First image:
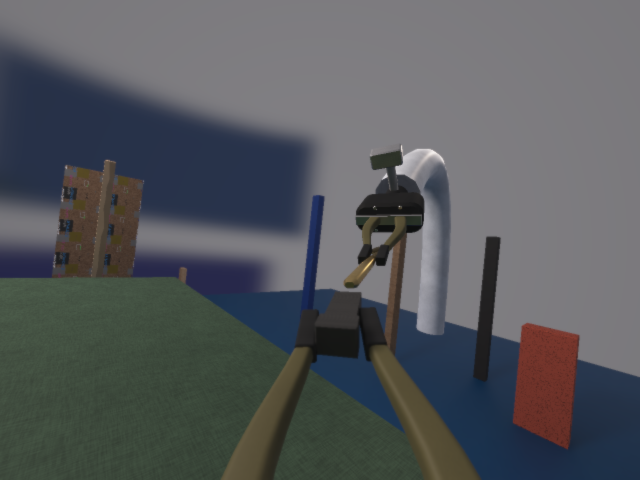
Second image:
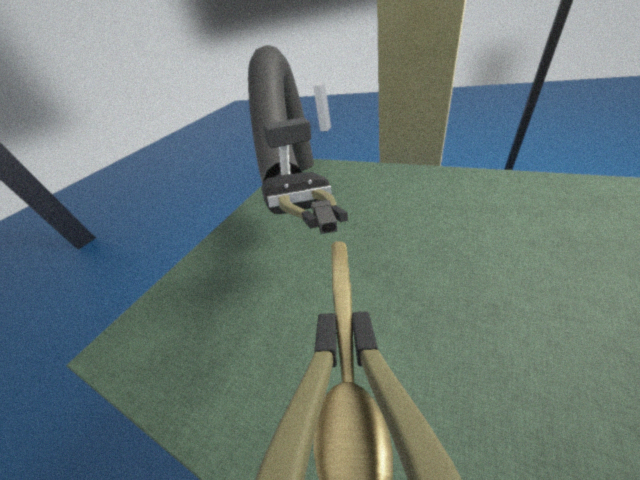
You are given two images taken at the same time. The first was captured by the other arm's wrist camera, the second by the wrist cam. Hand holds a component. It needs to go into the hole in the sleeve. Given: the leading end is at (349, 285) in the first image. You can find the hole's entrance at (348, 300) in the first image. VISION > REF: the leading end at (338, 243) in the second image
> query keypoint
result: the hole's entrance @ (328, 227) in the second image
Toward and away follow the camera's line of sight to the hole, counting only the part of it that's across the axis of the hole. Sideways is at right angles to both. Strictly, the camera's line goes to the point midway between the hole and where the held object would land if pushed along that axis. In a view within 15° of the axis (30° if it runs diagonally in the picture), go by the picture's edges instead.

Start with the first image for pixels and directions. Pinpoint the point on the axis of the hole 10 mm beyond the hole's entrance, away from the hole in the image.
(350, 294)

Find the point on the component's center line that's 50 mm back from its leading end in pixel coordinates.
(364, 267)

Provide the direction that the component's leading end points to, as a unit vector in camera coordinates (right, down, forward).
[-0.38, 0.15, -0.91]

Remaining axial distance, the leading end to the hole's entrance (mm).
29.8 mm

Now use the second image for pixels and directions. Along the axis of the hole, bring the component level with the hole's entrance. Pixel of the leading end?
(331, 227)

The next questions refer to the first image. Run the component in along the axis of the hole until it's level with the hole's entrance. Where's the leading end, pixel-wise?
(344, 300)

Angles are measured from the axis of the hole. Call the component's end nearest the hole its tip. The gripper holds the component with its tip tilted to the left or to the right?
The tip is tilted to the left.

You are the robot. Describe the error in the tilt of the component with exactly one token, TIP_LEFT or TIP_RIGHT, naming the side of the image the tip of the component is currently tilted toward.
TIP_LEFT

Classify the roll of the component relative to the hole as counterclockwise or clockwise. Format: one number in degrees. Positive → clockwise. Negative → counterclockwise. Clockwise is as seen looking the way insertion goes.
9

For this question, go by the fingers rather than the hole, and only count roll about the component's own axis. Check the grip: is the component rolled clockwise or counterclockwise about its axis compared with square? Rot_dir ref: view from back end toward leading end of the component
clockwise

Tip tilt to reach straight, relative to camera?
4° toward the camera.

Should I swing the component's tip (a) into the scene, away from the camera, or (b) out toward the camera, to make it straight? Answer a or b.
b

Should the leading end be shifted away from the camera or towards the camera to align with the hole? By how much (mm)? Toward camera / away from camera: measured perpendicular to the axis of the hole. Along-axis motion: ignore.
towards, 0.8 mm
